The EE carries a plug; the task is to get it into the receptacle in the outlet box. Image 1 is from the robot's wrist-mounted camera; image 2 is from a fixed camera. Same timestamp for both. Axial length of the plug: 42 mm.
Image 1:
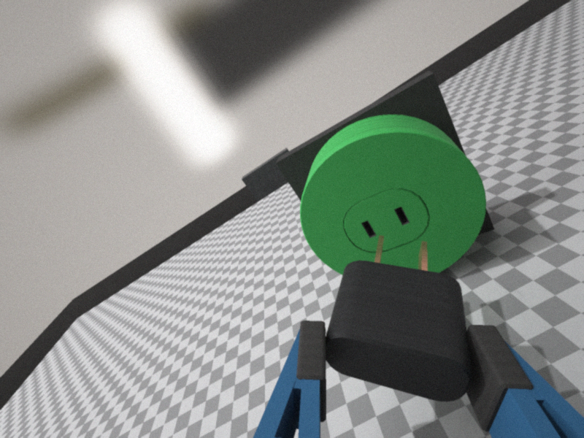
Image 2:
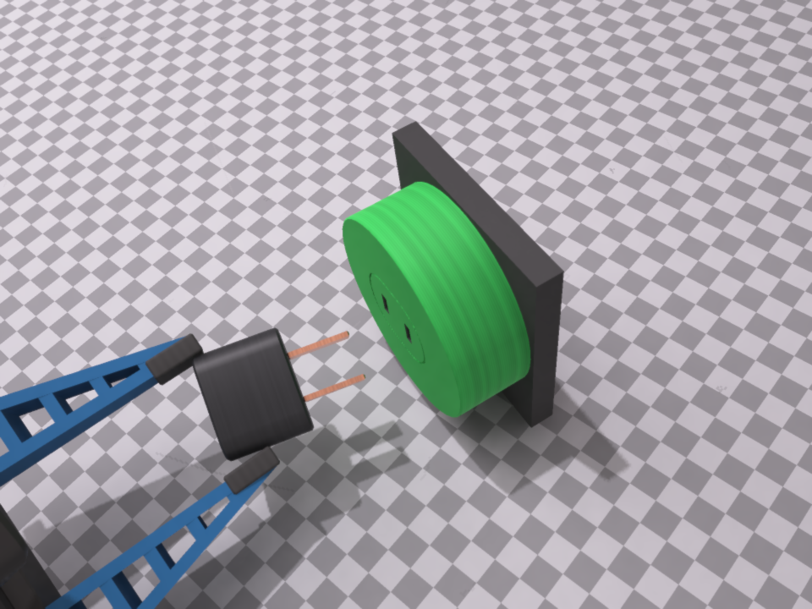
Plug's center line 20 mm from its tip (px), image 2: (288, 380)
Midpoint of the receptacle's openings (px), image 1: (385, 222)
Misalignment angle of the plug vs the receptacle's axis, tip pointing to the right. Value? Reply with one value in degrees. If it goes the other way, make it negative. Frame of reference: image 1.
10
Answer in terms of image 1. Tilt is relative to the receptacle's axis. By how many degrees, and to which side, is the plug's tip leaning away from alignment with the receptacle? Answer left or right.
10 degrees, right
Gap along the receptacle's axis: 15.4 mm
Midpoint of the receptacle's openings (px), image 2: (396, 318)
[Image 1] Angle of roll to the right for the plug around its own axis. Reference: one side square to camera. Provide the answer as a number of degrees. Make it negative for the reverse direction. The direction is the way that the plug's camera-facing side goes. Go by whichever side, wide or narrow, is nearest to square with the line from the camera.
3
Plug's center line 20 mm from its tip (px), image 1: (397, 292)
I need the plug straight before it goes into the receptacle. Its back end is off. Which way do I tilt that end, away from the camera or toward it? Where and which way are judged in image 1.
Toward the camera.
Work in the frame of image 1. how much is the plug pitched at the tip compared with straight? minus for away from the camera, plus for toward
+2°
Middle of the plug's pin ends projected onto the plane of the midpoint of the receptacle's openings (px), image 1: (395, 220)
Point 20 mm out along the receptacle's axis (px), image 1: (390, 256)
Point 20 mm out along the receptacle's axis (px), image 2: (335, 352)
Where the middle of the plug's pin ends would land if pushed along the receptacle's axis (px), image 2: (403, 329)
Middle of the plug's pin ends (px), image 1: (401, 245)
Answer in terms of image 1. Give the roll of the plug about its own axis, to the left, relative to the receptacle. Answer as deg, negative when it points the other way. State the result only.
-29
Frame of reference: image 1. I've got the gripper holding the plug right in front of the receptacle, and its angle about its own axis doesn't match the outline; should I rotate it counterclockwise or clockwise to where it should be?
Rotate it 29° counterclockwise.
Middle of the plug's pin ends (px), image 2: (356, 355)
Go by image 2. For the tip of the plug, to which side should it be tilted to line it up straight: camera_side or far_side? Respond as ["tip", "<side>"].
["tip", "far_side"]
